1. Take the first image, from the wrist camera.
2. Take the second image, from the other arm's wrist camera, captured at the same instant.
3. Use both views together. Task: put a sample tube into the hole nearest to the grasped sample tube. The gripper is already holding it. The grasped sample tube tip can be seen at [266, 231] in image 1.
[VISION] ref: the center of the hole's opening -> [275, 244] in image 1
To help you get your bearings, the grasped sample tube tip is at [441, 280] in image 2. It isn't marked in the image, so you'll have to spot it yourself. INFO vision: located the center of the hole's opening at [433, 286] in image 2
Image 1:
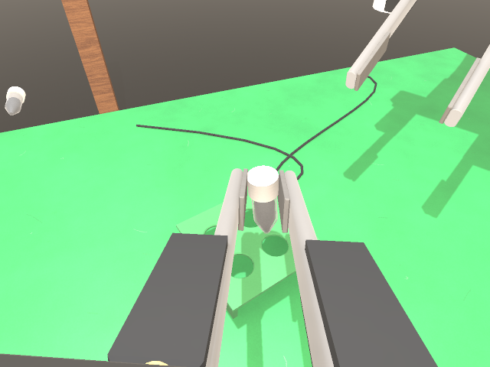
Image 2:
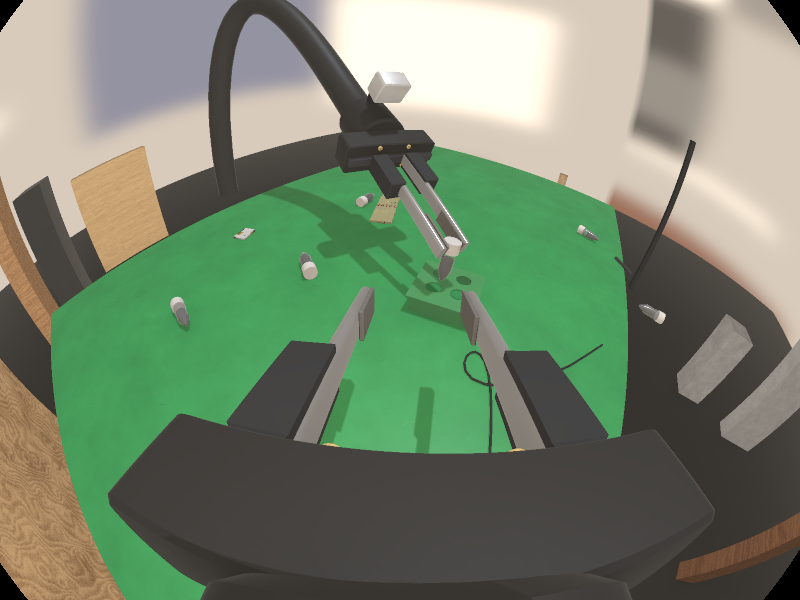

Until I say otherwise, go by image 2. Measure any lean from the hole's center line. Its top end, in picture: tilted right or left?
right

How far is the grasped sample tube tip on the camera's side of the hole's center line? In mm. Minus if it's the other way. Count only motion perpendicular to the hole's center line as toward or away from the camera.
-1.6

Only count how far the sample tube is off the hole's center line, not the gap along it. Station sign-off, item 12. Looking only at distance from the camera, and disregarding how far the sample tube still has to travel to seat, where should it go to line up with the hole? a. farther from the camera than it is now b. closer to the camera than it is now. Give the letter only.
b

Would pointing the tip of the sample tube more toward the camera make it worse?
Yes

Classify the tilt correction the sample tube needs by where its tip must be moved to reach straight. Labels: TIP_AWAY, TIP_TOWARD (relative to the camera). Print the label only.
TIP_AWAY
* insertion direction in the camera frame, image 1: [0.01, 0.73, 0.68]
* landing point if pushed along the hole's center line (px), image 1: [265, 239]
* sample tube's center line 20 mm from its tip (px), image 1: [264, 207]
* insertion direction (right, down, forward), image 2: [-0.06, 0.75, 0.65]

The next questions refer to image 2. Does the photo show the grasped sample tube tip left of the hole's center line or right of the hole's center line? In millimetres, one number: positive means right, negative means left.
5.9
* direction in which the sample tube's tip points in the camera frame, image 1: [0.11, 0.75, 0.65]
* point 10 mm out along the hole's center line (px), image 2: [435, 278]
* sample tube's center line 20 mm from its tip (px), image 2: [446, 262]
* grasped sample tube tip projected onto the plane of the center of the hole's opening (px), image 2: [439, 286]

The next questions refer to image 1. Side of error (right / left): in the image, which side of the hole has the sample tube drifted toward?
Left

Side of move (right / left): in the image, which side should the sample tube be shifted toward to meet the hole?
Right
